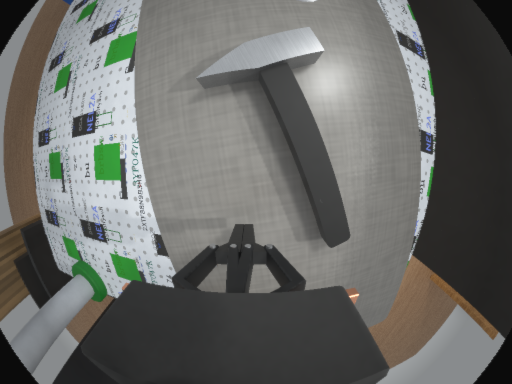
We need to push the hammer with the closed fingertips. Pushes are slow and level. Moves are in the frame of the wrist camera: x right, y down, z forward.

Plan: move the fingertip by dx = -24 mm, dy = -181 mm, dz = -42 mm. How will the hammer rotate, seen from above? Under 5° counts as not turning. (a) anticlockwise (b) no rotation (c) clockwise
c
